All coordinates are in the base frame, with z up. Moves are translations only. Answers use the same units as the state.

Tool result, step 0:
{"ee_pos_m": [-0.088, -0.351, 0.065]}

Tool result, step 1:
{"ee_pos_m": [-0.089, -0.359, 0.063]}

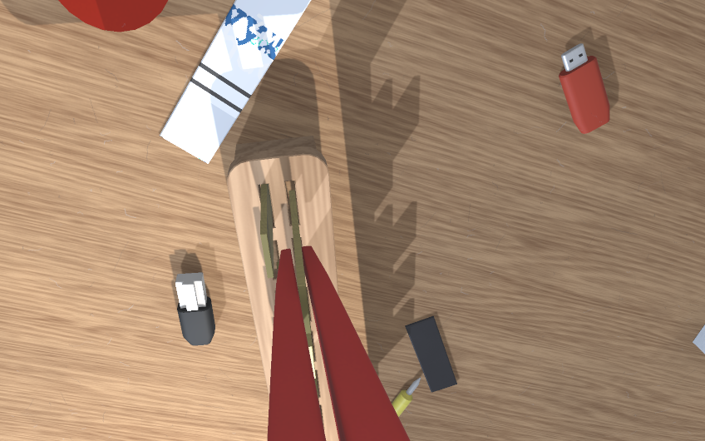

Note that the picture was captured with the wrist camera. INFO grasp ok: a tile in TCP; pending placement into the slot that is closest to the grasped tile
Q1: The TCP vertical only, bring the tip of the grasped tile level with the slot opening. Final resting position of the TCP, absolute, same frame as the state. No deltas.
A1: [-0.089, -0.359, 0.057]
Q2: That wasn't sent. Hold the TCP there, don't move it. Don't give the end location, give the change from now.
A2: [0.000, 0.000, 0.000]
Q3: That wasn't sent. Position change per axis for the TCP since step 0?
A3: [-0.001, -0.008, -0.002]
